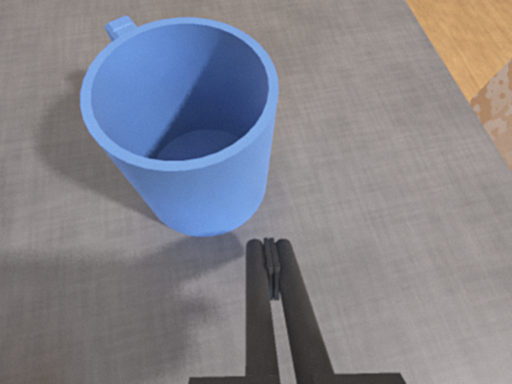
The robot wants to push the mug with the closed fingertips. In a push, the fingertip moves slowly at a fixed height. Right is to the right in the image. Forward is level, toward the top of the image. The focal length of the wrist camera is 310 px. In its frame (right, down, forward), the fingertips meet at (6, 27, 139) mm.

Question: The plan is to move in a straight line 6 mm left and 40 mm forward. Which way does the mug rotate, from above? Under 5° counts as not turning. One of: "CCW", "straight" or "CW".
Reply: CCW

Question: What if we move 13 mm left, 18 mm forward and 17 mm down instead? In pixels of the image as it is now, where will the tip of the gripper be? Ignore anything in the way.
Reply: (240, 225)

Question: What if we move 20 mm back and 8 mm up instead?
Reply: (270, 296)

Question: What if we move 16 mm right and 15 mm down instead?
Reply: (298, 258)
